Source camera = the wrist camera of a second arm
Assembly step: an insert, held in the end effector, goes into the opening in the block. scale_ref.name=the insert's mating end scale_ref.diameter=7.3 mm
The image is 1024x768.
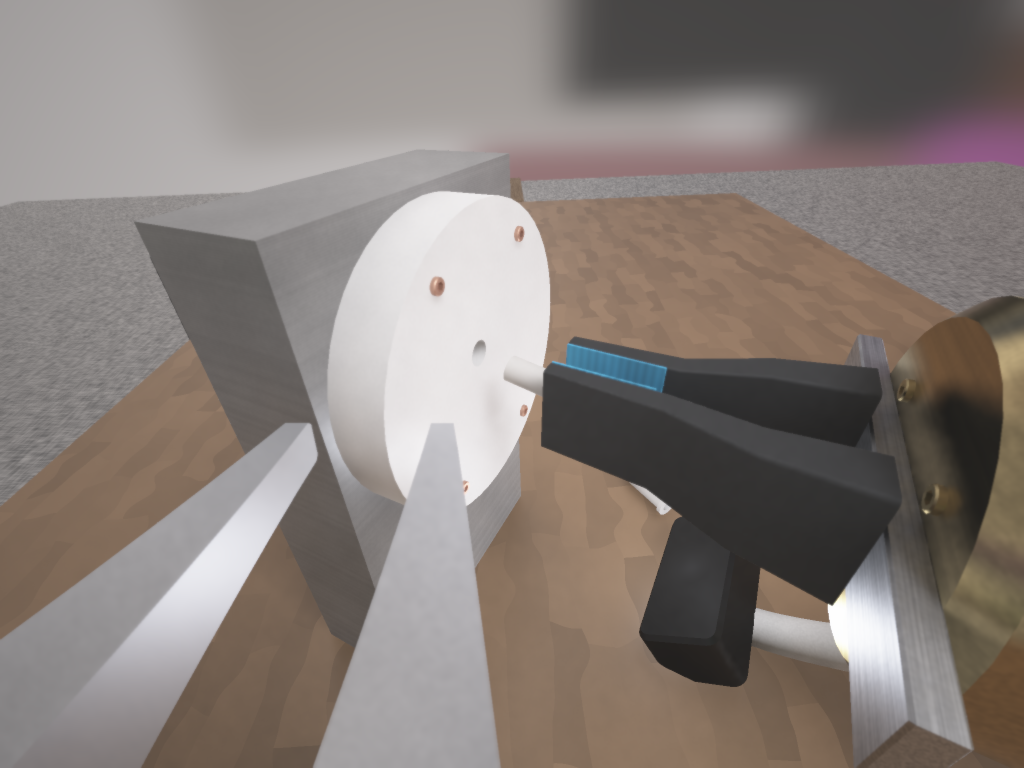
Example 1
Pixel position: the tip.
(510, 368)

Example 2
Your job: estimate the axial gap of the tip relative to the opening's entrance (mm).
9.5 mm

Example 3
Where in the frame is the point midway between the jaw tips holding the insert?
(557, 391)

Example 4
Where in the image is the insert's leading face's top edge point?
(515, 355)

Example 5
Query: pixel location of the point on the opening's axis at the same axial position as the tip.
(509, 360)

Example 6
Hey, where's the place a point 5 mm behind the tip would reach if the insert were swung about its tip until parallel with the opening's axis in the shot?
(526, 372)

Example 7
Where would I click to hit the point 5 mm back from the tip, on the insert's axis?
(526, 375)

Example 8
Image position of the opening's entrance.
(479, 353)

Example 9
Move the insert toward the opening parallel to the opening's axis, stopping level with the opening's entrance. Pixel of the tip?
(480, 360)

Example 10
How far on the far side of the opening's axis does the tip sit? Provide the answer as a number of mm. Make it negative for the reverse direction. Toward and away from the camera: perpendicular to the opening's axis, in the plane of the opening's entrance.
1.6

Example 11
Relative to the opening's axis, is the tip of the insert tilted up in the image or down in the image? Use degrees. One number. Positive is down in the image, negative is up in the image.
-9

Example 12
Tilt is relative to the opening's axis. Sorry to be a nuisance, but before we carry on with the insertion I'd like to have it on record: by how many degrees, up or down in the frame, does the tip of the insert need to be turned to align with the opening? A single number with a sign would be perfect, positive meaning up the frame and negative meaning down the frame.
-9°

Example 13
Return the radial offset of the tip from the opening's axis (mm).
2.6 mm
